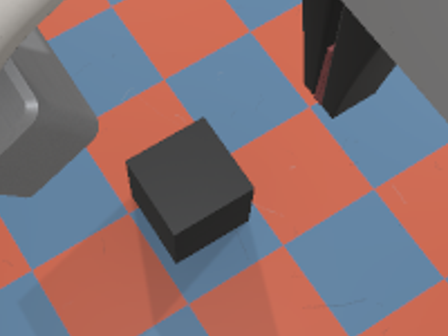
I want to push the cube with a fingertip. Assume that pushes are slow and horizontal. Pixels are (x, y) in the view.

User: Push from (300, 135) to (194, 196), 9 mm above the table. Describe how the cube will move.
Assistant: It slides along with almost no turn.
